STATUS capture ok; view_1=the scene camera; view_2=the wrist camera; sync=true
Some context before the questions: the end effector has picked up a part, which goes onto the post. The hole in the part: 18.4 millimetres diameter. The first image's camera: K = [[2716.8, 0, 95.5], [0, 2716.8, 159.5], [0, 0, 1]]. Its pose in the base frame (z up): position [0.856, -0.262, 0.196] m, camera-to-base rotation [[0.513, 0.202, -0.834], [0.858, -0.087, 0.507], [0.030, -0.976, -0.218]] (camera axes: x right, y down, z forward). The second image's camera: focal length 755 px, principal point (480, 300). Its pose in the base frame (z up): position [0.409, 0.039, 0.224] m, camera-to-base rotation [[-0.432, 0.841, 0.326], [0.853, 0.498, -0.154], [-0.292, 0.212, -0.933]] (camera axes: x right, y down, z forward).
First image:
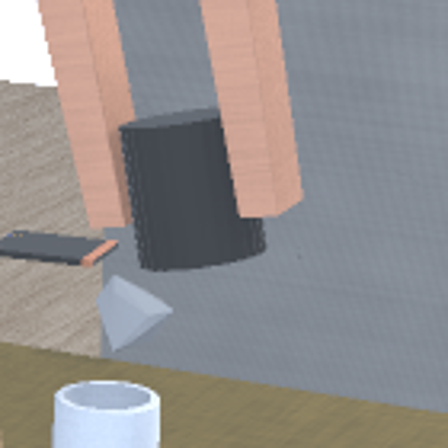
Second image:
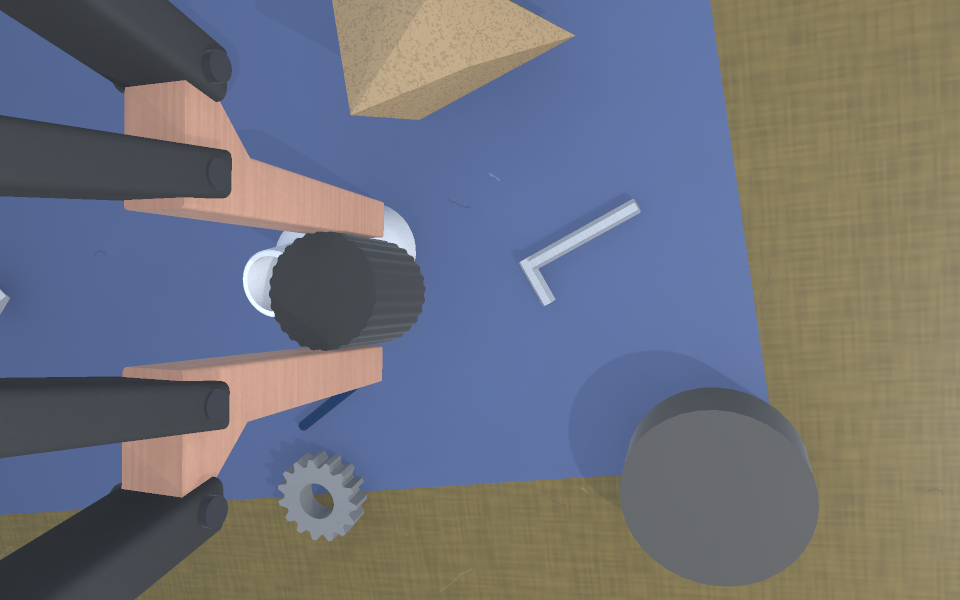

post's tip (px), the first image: (107, 396)
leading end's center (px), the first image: (203, 258)
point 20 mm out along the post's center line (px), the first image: (111, 279)
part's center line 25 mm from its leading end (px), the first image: (182, 117)
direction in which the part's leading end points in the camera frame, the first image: [0.15, 0.98, 0.11]
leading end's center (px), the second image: (377, 291)
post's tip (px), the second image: (271, 284)
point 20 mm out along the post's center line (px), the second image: (223, 300)
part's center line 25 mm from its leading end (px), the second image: (321, 291)
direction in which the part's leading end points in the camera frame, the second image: [0.29, -0.01, 0.96]
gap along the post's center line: 15.5 mm
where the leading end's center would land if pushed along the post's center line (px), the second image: (404, 278)
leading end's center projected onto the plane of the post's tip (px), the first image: (199, 342)
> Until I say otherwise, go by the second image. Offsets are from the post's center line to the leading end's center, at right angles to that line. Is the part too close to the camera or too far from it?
Too close
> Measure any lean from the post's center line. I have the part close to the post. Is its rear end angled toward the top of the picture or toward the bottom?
Top
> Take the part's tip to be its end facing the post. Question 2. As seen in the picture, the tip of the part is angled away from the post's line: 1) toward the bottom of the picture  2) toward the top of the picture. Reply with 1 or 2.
1
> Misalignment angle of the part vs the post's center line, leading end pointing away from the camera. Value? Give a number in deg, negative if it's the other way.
5
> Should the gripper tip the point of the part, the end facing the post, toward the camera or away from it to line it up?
Toward the camera
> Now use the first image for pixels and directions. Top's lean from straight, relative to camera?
6° away from the camera.
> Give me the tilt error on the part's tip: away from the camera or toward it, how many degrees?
Toward the camera, 6°
